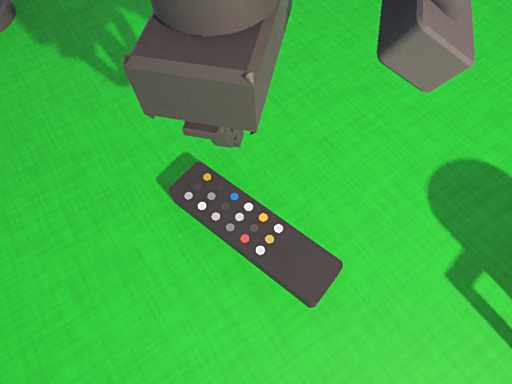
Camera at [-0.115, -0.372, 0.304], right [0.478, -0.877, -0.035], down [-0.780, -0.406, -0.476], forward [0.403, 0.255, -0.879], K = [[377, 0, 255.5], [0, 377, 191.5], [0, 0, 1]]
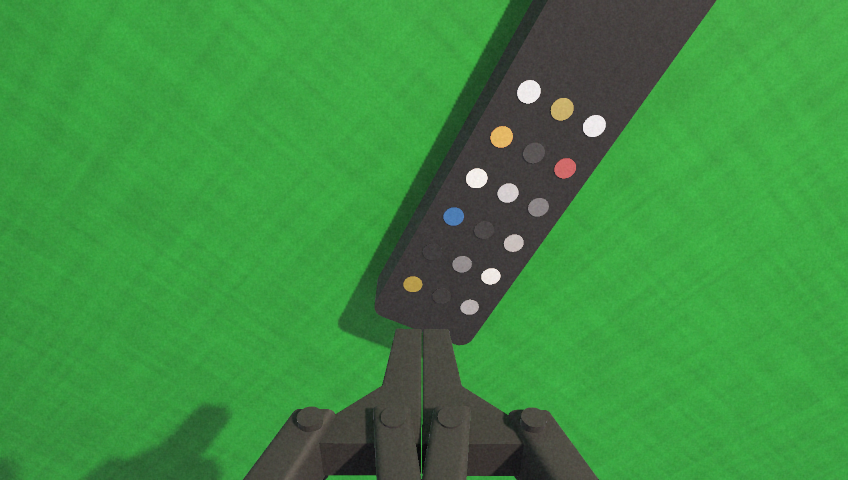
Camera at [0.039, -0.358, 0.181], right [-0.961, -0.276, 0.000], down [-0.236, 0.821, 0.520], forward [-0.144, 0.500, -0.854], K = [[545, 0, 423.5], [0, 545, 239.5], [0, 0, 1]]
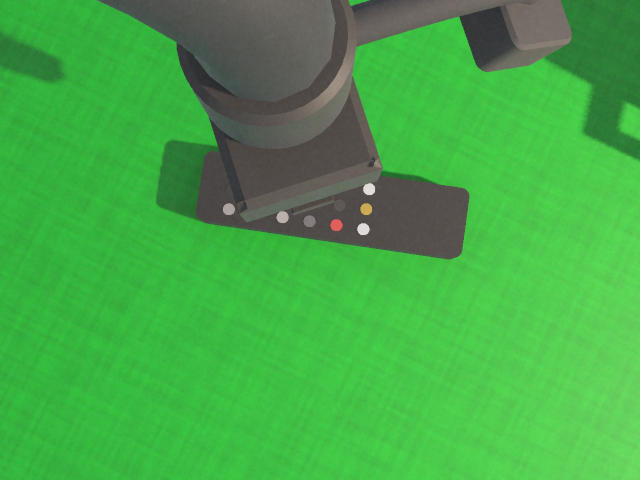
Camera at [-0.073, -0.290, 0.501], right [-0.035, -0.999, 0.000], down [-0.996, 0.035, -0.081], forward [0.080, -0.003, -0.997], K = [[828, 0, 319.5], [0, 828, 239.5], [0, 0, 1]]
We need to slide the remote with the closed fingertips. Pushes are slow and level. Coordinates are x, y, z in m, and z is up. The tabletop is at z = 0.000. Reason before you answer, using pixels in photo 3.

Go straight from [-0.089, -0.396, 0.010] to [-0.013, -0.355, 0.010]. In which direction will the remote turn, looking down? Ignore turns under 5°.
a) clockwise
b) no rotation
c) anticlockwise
Center of mass: [332, 205]
Path: [501, 327] to [425, 203]
Looking along the push, its line passes 0.048 m right of the center of mass.
Pushing on the right turns it counterclockwise.
Answer: c
